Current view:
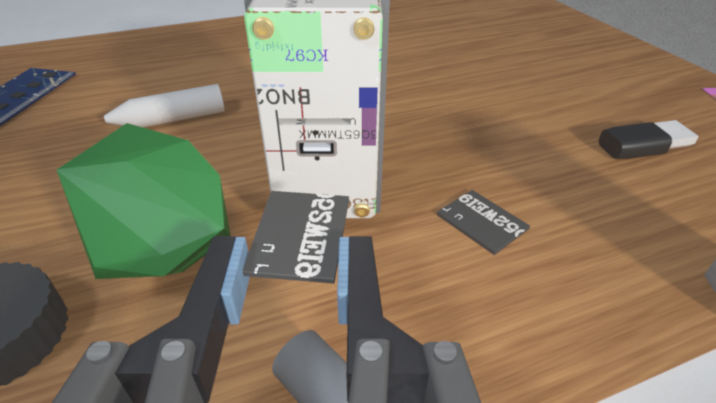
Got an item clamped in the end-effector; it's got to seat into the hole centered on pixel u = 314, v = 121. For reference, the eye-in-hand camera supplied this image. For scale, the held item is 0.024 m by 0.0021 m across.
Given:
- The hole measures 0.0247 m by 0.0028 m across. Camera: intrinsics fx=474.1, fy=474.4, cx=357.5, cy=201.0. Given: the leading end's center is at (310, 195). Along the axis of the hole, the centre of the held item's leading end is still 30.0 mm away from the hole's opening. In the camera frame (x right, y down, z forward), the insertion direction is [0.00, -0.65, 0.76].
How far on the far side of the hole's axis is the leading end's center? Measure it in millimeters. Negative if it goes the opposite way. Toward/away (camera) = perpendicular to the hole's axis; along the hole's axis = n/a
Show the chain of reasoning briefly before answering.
Leading end at (310, 195), hole at (314, 121)
Gap along the axis ≈ 30.0 mm
Pushed straight in, it lands at (316, 141)
Its miss has a component of 19.0 px to the far side
Scale that way ≈ 2.44 px/mm
Offset = 19.0 / 2.44 = 7.8 mm
Final answer: 7.8
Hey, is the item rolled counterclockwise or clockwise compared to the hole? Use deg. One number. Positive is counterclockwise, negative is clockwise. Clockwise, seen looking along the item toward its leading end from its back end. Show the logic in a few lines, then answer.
Across its leading end, its midline runs from (271, 192) to (349, 198)
Matched to the hole, that would run from (271, 192) to (349, 198)
So it's rolled about 0°
Final answer: 0
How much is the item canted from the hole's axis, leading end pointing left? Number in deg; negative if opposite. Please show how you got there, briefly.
Leading end at (310, 195)
30 mm back along its center line: (289, 271)
If it were straight, that would be at (301, 269)
The difference has a component of 11.5 px left
At about 3.89 px/mm, that's 11.5 / 3.89 = 3.0 mm
Its back end leans asin(3.0 / 30) = 6° that way, so its leading end points right
Final answer: -6
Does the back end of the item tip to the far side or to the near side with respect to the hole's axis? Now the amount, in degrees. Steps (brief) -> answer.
If it were straight, the item would be seen about 40° from end-on
It's seen about 43° from end-on
Its back end leans 43 - 40 = 3° to the far side, so its leading end points to the near side
Final answer: Far side, 3 degrees
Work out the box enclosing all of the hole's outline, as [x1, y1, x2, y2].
[278, 118, 350, 125]
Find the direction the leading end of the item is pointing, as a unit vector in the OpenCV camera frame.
[0.11, -0.67, 0.73]
